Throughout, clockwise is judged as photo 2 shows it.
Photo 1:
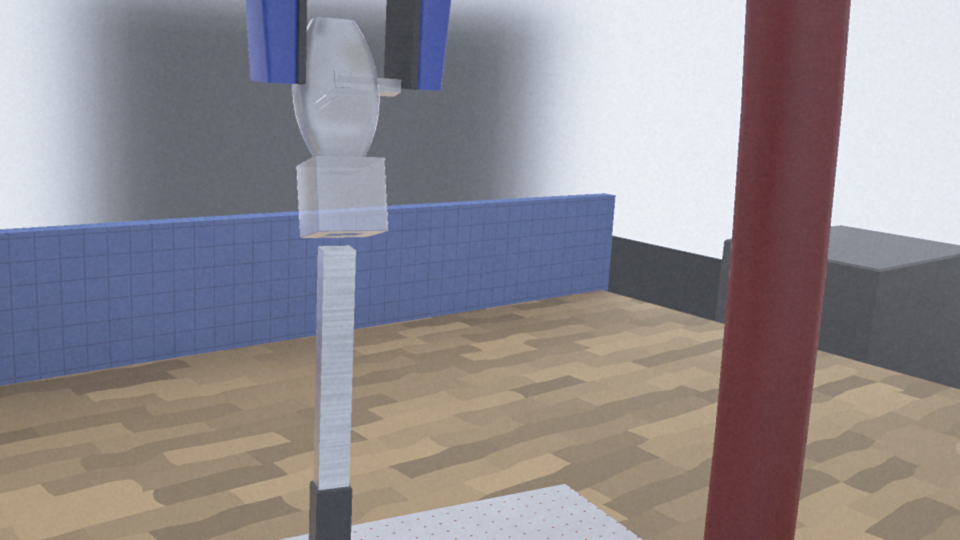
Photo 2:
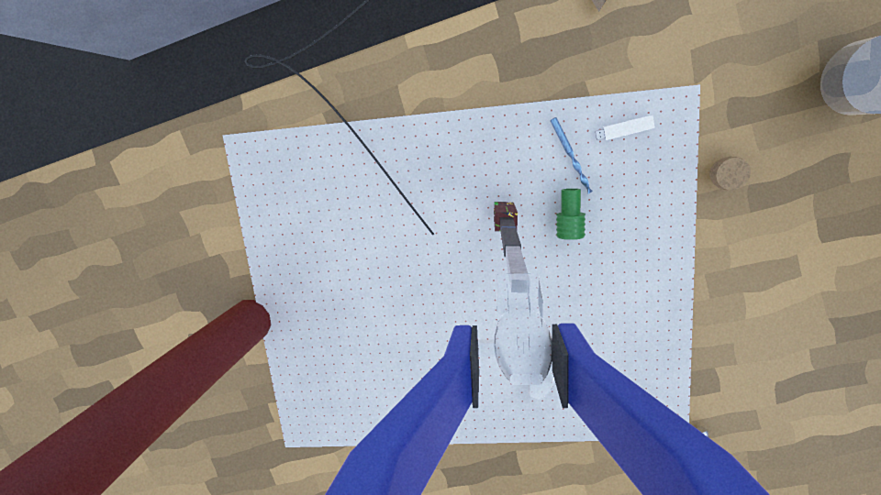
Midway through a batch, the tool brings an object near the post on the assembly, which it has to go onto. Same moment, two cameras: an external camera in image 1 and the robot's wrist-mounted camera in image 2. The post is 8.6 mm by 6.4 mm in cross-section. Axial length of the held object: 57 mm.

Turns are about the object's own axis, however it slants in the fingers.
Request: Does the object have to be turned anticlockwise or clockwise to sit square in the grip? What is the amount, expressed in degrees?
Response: 0 degrees
